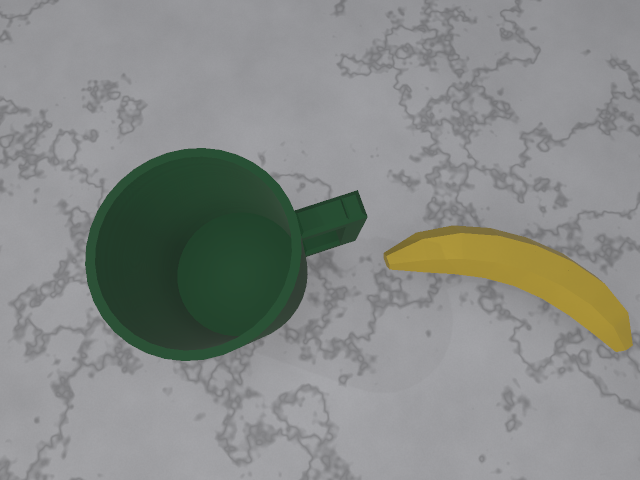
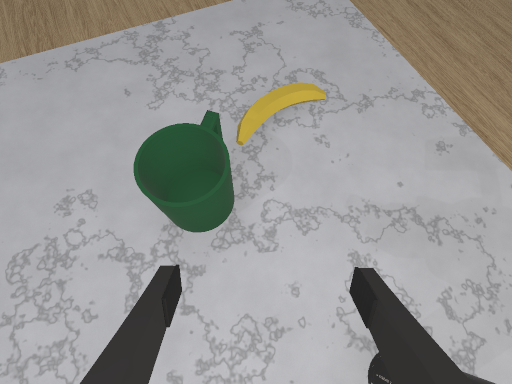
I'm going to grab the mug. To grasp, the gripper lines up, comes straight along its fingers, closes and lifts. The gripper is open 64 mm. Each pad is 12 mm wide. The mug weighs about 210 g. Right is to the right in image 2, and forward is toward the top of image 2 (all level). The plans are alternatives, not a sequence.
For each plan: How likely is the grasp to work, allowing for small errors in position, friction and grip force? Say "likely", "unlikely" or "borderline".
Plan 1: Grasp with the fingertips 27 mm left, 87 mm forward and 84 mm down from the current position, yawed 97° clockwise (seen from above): unlikely
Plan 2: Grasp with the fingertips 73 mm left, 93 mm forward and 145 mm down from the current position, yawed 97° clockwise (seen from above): unlikely
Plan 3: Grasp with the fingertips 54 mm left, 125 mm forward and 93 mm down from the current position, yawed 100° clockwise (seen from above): likely
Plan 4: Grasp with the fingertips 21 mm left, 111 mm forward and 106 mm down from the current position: likely
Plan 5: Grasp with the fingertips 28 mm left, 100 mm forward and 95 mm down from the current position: likely
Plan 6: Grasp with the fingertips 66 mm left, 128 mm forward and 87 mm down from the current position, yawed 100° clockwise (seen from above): likely
